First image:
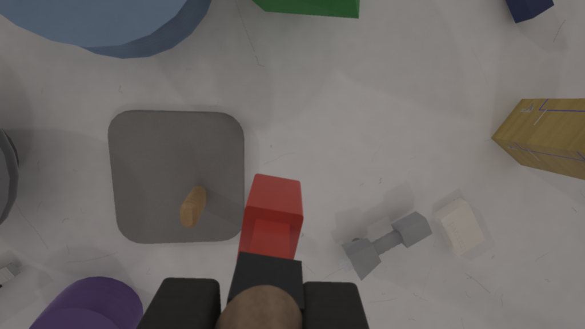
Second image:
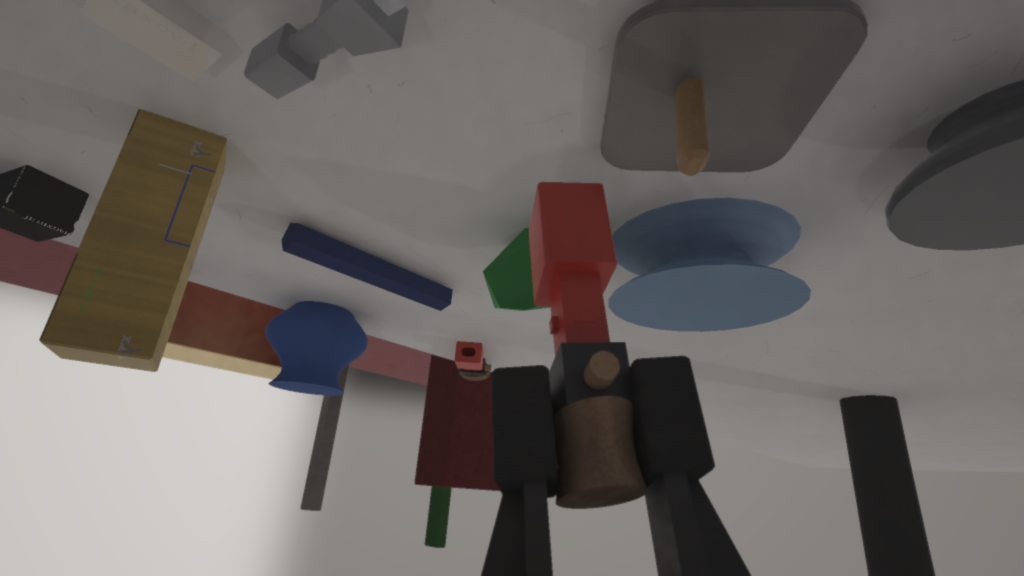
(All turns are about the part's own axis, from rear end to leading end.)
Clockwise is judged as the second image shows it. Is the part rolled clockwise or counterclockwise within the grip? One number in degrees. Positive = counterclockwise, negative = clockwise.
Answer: -9

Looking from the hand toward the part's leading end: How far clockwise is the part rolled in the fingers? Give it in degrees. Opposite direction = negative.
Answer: +9

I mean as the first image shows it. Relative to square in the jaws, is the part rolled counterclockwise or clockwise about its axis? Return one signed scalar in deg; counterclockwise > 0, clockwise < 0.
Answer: -9
